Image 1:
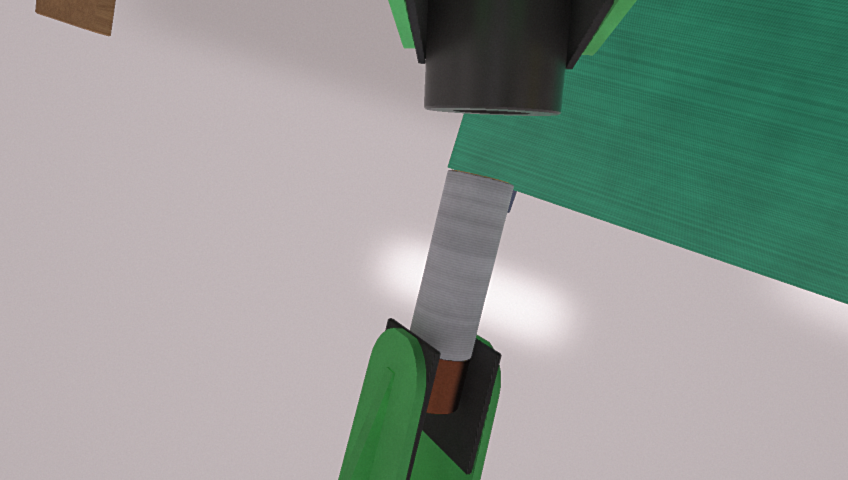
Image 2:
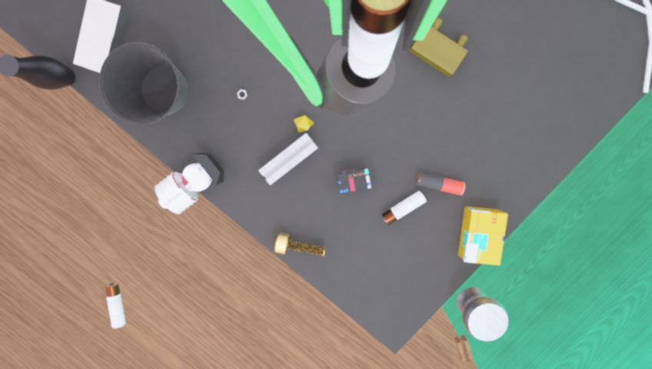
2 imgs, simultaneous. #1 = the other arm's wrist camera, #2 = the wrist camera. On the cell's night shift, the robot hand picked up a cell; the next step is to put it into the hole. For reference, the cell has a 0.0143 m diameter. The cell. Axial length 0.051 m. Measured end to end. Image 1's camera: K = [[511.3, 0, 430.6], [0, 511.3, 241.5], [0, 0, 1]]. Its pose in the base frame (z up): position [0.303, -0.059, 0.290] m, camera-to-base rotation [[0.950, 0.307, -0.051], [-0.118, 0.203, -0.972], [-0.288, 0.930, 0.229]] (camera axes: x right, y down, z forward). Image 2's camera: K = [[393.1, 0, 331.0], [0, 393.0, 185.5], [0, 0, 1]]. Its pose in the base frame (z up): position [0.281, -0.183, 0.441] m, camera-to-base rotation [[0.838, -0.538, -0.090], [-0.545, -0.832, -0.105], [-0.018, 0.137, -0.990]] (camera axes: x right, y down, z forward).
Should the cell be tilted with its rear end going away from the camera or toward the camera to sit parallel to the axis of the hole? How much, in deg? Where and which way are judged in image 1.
away, 8°

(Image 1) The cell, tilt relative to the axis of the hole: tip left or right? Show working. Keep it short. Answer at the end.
Tip at x=481, y=176
30 mm back along its center line: x=447, y=313
If it were straight, that would be at x=472, y=312
The difference has a component of 23.9 px left
At about 4.57 px/mm, that's 23.9 / 4.57 = 5.2 mm
Its rear end leans asin(5.2 / 30) = 10° that way, so its tip points right
=> right
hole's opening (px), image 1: x=491, y=112
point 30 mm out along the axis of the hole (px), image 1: x=481, y=254
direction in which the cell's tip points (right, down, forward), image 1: [0.23, -0.97, -0.09]
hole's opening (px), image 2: x=361, y=67
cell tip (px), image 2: x=368, y=57
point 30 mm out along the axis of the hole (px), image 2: x=387, y=38
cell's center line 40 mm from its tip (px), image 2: x=379, y=3
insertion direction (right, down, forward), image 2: [-0.19, 0.00, 0.98]
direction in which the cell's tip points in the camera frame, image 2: [0.03, 0.01, 1.00]
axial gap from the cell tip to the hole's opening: 13.3 mm
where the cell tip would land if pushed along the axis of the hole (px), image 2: x=359, y=68
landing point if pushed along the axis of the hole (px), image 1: x=485, y=112

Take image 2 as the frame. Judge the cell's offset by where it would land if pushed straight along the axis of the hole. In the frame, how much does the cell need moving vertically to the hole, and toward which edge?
0.7 mm, toward the top edge

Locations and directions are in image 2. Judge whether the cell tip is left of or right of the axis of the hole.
left

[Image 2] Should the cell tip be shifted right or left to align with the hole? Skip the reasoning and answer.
right
